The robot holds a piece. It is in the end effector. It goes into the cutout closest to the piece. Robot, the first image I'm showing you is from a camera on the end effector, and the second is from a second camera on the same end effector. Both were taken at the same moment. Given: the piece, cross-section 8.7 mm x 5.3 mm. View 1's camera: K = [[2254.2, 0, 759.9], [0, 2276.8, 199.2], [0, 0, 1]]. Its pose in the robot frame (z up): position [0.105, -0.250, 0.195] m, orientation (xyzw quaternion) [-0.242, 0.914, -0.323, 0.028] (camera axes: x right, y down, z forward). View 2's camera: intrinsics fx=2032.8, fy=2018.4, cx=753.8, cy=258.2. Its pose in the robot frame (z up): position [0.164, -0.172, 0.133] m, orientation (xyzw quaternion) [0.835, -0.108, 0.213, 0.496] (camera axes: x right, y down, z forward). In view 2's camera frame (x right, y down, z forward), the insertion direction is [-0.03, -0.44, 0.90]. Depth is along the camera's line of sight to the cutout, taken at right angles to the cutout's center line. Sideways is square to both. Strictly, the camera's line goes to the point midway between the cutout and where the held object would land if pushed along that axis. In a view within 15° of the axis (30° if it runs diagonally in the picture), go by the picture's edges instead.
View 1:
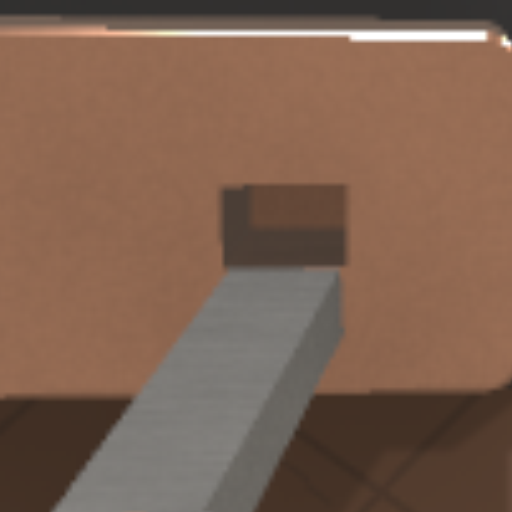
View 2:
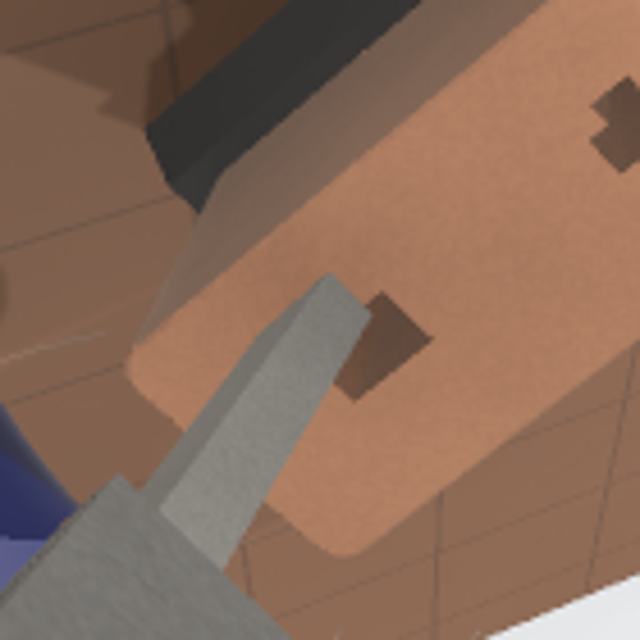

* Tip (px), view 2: (315, 323)
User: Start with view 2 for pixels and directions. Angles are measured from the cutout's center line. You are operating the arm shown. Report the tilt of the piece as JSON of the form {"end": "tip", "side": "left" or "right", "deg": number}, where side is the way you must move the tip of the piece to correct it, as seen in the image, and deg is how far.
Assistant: {"end": "tip", "side": "left", "deg": 5}
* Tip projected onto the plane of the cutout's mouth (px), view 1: (289, 295)
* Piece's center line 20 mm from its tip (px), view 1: (234, 387)
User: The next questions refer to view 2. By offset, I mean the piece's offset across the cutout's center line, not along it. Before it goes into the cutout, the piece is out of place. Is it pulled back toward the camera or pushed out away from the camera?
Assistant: Pulled back
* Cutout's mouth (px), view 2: (368, 347)
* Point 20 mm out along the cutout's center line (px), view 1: (264, 259)
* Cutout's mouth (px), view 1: (285, 226)
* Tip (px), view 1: (287, 301)
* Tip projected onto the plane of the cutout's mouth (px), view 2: (321, 308)
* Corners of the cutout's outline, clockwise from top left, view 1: (221, 185), (347, 185), (348, 267), (222, 268)
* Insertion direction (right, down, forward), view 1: [-0.13, -0.10, 0.99]
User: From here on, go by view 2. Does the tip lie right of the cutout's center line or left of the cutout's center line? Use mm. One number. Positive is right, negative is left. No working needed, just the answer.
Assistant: -5
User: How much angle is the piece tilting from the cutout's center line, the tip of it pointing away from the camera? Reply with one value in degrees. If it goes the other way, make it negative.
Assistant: +10
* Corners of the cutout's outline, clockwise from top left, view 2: (302, 355), (382, 290), (433, 339), (354, 402)
